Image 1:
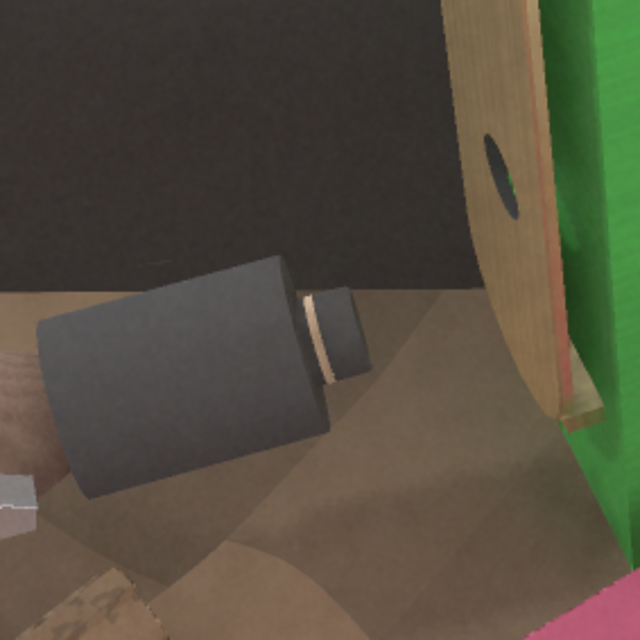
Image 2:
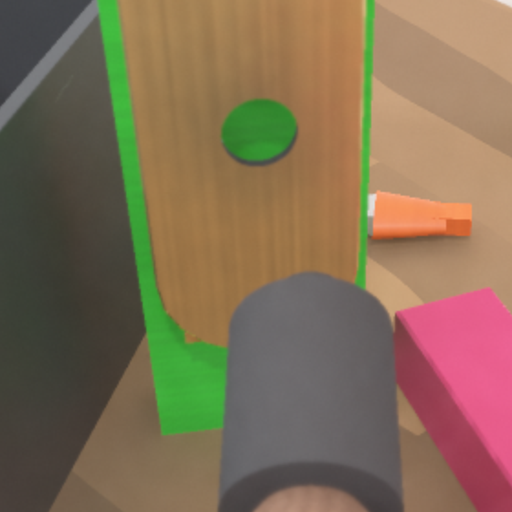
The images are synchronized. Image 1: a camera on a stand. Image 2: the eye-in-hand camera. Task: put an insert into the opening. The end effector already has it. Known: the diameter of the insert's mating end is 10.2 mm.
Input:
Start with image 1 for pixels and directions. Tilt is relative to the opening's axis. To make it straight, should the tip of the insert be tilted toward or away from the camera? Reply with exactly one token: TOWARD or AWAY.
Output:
AWAY
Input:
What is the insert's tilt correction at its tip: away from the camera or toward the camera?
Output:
The tip needs 10° away from the camera.
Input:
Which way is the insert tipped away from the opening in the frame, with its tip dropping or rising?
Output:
dropping
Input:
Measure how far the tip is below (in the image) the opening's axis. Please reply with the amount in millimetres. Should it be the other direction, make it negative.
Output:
11
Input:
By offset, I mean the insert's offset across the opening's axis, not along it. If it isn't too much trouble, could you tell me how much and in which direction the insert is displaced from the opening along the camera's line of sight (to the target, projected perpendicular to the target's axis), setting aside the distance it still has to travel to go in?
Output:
8 mm away from the camera
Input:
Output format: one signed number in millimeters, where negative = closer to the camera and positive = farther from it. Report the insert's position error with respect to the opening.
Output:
8
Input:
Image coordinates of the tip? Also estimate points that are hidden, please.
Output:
(360, 328)
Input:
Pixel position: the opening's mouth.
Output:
(501, 177)
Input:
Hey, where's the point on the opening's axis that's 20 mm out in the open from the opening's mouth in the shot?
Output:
(334, 234)
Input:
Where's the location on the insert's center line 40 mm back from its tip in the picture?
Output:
(15, 423)
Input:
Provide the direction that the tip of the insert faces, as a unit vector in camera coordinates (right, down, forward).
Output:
[0.96, -0.27, 0.11]
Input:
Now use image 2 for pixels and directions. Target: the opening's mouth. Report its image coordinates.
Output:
(259, 133)
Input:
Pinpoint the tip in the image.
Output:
(310, 297)
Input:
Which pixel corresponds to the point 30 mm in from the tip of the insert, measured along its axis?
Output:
(310, 484)
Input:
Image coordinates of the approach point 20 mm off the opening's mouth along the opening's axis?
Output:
(280, 219)
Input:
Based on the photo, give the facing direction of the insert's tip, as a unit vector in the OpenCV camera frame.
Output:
[0.00, -0.78, 0.63]
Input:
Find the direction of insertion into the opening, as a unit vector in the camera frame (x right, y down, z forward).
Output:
[-0.16, -0.70, 0.70]
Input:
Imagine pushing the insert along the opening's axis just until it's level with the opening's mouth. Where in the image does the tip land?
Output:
(288, 211)
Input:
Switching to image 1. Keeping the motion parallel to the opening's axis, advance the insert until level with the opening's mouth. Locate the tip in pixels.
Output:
(521, 272)
